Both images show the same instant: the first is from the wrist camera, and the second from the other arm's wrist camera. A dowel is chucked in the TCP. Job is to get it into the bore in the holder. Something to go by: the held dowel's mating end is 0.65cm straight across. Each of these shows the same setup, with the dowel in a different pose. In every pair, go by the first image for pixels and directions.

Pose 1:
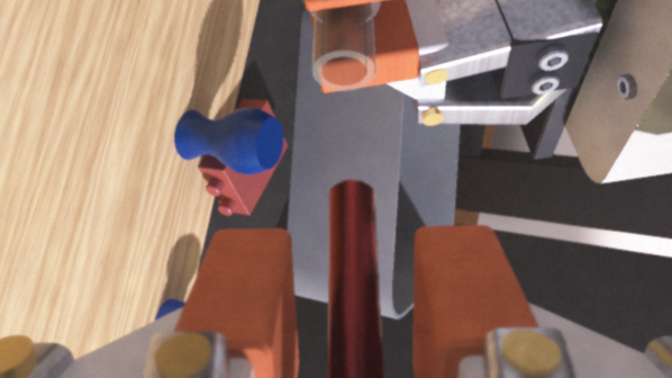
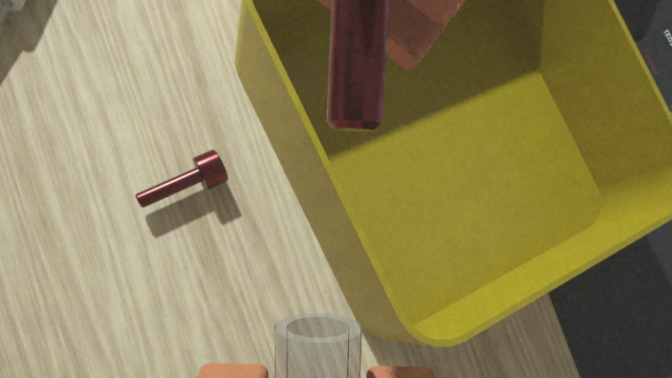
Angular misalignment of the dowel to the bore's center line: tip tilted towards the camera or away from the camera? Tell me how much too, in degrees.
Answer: 2° away
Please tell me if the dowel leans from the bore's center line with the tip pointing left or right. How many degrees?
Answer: 1° left
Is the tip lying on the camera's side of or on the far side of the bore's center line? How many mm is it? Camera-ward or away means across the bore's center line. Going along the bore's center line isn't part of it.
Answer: 3.9 mm to the camera's side
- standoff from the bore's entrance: 24.5 mm

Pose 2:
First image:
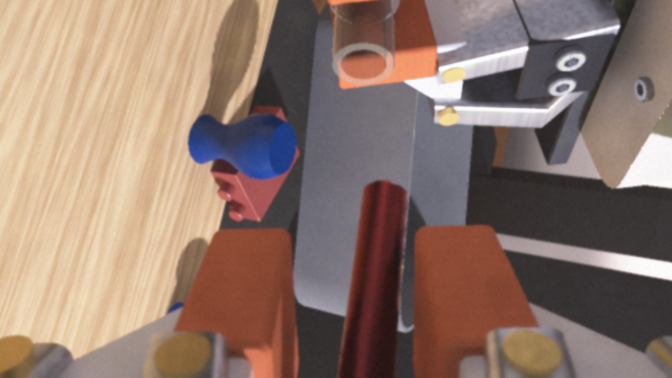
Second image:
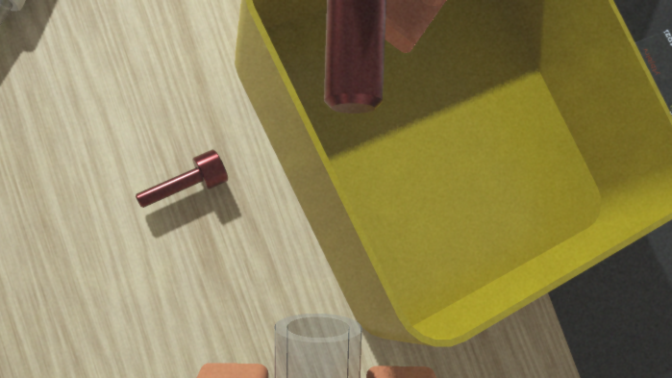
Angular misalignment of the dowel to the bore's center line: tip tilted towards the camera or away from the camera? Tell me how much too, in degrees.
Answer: 0°
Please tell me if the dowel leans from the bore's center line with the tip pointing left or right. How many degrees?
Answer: 6° right
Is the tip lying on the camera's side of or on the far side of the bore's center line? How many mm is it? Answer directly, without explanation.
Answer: 3.6 mm to the camera's side
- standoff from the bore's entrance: 26.6 mm
